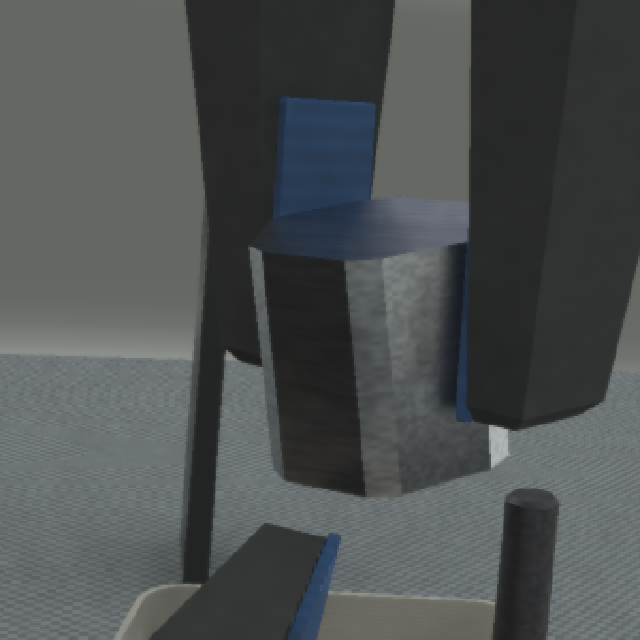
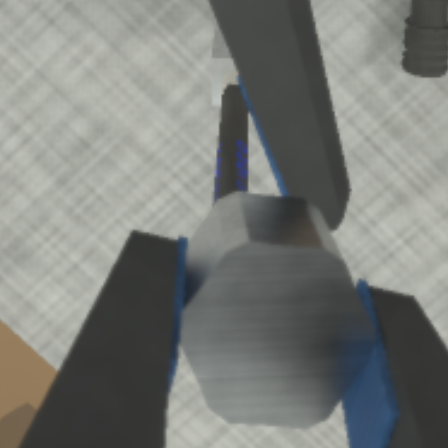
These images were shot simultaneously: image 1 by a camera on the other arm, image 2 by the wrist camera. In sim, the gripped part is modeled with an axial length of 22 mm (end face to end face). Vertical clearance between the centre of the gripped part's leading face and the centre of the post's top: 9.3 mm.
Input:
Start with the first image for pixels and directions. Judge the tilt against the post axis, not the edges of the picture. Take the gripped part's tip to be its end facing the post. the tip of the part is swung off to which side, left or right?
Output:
right

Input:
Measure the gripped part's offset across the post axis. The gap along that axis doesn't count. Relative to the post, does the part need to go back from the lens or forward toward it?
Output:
Back from the lens, 18 mm.

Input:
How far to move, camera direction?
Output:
18 mm away from the camera.

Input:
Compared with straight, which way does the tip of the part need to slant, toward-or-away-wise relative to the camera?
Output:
Toward the camera

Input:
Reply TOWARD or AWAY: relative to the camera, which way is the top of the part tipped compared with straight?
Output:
TOWARD

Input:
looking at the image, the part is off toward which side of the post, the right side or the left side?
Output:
the left side

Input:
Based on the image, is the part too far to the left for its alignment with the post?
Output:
Yes

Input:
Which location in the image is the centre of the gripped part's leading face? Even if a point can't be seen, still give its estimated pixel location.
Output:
[395, 445]

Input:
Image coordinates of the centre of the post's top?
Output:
[533, 494]

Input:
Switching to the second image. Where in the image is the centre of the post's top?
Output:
[221, 371]

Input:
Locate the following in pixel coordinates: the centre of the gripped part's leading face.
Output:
[260, 270]

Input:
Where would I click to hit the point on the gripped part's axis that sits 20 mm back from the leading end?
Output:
[275, 330]

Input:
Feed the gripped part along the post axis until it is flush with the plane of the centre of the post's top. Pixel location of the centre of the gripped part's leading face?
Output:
[260, 237]

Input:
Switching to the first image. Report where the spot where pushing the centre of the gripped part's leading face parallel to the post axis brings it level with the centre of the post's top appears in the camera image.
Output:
[387, 541]

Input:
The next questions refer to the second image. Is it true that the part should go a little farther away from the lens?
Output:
Yes

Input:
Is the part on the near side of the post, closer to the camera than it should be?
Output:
Yes

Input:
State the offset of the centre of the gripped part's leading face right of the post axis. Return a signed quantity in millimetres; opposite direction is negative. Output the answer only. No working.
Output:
5

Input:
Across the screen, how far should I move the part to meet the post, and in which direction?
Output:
5 mm to the left
